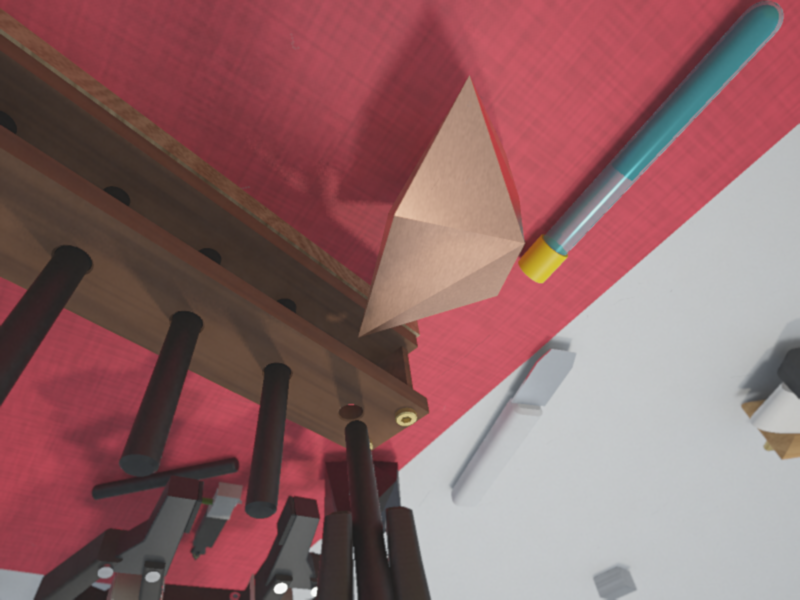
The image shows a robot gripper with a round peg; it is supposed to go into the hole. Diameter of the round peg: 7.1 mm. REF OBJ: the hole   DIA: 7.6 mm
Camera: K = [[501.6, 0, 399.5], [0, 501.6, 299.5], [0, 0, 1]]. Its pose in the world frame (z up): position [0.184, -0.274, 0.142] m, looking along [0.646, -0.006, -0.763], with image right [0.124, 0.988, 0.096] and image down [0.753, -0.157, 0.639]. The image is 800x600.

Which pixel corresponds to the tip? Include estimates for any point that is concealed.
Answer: (355, 429)
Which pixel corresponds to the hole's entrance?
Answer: (350, 413)
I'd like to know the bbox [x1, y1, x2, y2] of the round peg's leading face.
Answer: [346, 420, 365, 437]
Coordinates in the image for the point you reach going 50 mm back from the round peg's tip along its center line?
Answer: (370, 557)
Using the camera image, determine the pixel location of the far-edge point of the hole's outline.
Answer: (351, 420)
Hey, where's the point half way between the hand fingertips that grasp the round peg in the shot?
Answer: (368, 516)
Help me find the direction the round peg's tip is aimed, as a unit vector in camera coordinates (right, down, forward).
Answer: [-0.15, -0.31, 0.94]
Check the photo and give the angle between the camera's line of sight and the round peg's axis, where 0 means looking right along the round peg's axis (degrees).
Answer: 32.4°
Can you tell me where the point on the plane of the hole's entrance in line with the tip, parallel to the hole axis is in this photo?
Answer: (355, 416)
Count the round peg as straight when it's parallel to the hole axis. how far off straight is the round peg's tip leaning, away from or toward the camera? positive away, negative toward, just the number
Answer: +21.8°
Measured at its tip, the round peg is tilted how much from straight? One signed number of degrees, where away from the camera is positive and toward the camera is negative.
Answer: +21.8°
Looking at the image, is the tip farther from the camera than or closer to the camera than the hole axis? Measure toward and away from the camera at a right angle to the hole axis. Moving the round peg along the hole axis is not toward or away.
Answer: farther
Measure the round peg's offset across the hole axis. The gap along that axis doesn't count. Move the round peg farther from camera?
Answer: No
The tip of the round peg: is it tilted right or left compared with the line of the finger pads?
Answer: left
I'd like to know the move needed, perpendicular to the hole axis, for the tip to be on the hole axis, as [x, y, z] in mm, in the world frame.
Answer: [-2.2, -1.1, 0.0]
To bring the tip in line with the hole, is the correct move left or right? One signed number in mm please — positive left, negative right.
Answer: 1
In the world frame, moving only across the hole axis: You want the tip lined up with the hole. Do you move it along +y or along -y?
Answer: -y
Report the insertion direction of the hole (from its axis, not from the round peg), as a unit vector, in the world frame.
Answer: [0.00, 0.00, -1.00]
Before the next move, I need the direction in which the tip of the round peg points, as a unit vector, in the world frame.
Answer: [0.36, -0.10, -0.93]
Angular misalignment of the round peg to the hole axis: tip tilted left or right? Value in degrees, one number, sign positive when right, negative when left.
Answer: -2.4
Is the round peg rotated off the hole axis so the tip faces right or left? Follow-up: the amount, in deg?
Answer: left, 2.4°
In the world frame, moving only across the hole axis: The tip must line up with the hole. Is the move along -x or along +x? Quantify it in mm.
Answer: -x, 2 mm
